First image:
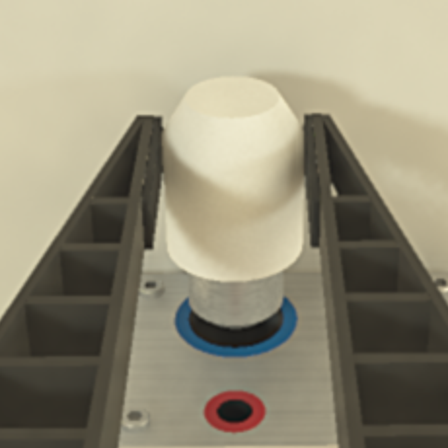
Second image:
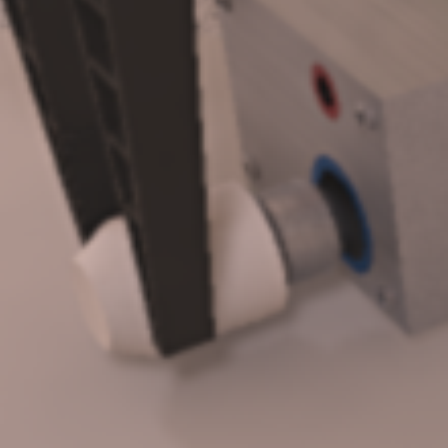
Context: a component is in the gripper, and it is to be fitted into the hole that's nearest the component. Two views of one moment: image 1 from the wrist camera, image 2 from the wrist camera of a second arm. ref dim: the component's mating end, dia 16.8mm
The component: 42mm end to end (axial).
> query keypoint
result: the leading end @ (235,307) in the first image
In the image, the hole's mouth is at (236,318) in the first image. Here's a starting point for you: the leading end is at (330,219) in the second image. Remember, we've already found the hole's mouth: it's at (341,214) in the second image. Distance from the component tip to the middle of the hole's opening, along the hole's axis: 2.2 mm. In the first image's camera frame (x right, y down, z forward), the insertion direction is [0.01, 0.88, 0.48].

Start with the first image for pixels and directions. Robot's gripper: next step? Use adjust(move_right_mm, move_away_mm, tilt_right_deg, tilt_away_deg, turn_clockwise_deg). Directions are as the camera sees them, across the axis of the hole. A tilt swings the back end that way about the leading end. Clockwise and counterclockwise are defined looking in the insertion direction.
adjust(0.0, -0.2, 0, 0, 0)
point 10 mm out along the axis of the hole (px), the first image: (235,272)
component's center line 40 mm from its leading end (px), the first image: (232,107)
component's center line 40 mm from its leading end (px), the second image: (102,300)
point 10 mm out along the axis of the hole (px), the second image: (288,233)
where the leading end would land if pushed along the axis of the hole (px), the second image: (342,215)
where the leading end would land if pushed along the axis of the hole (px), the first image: (236,317)
